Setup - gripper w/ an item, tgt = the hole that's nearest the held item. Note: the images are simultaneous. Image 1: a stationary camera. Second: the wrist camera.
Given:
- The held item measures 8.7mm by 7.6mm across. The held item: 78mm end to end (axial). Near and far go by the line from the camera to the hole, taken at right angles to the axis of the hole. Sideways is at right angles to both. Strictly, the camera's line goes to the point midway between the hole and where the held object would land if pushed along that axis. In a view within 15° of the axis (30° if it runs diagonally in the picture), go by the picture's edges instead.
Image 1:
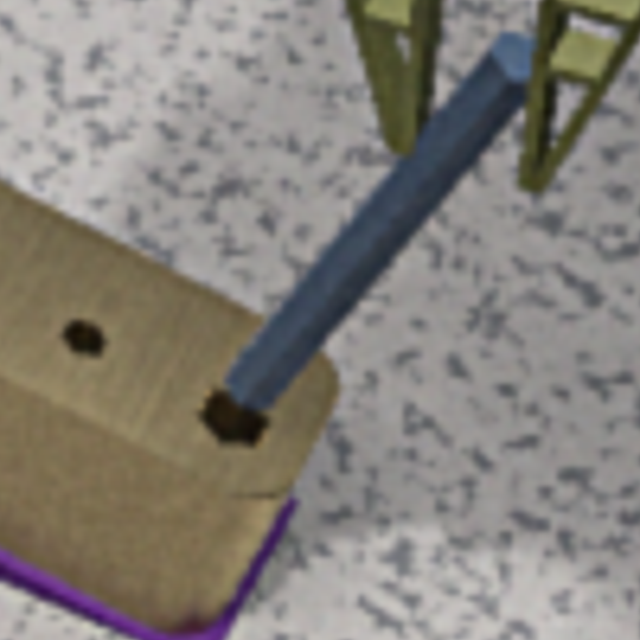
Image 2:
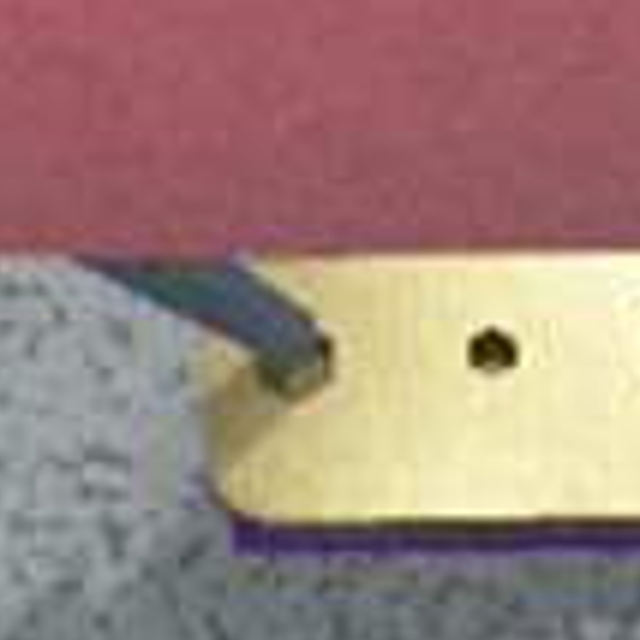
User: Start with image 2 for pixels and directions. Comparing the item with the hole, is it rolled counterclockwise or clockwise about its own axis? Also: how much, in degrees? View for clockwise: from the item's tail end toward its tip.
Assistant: 0°
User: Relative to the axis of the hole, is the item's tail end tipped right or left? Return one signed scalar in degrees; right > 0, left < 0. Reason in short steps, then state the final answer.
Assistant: Tip at [284, 334]
30 mm back along its center line: [208, 289]
If it were straight, that would be at [247, 284]
The difference has a component of 40.3 px left
At about 9.86 px/mm, that's 40.3 / 9.86 = 4.1 mm
Its tail end leans asin(4.1 / 30) = 8° that way, so its tip points right
So: -8
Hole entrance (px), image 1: [234, 417]
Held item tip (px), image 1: [251, 385]
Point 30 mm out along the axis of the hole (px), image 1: [302, 288]
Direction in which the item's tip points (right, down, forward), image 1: [-0.25, 0.55, 0.80]
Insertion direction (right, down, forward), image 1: [-0.13, 0.61, 0.78]
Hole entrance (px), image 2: [294, 360]
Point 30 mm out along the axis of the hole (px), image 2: [261, 317]
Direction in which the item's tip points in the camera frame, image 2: [0.39, 0.16, 0.91]
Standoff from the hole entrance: 9.6 mm
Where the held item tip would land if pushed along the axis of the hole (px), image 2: [294, 347]
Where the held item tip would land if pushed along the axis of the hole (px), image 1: [230, 425]
